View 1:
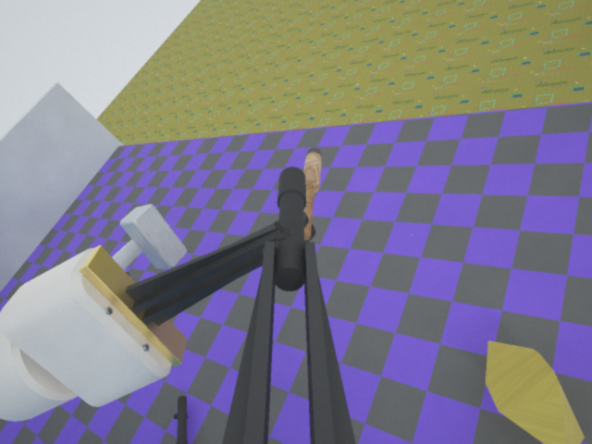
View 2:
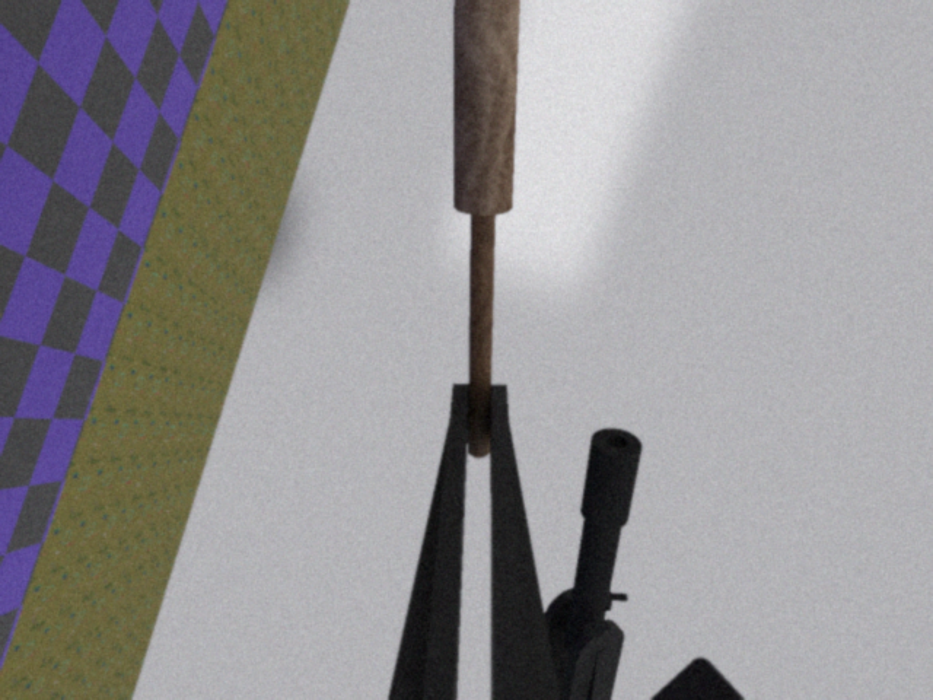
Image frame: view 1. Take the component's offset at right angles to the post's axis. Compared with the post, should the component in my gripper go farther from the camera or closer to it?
It should go farther from the camera.
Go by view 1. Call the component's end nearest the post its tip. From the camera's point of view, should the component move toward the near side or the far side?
Toward the far side.
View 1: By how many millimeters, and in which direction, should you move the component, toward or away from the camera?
36.4 mm away from the camera
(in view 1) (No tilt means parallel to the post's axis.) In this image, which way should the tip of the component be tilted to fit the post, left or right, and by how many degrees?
Right, 4 degrees
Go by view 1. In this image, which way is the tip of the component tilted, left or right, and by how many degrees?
Left, 4 degrees
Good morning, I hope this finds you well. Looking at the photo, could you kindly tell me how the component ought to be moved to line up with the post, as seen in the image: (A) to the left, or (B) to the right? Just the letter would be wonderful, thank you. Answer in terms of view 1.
B
